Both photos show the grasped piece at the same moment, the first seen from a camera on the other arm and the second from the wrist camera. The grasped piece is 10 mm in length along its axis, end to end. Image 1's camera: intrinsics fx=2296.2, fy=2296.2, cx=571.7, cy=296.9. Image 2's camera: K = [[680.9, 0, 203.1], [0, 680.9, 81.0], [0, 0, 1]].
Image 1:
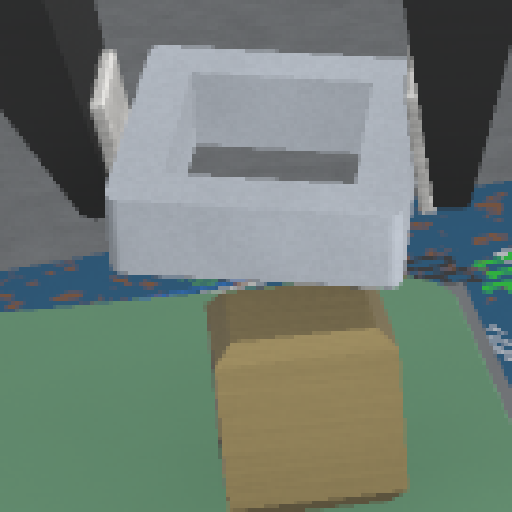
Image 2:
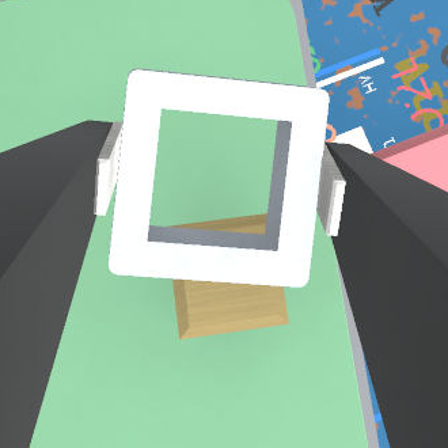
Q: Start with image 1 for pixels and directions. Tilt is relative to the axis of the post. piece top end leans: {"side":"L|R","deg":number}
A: {"side":"R","deg":3}
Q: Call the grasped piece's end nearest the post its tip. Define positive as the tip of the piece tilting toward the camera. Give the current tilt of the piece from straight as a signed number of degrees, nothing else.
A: -17
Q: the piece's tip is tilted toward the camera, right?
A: no
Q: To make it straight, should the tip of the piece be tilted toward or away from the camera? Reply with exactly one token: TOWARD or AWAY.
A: TOWARD
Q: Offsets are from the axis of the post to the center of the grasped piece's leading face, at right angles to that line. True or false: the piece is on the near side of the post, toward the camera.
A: False
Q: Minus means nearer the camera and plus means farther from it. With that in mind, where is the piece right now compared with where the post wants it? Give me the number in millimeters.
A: +18 mm
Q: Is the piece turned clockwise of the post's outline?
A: Yes.
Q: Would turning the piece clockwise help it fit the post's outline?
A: No.
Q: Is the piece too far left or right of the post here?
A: left
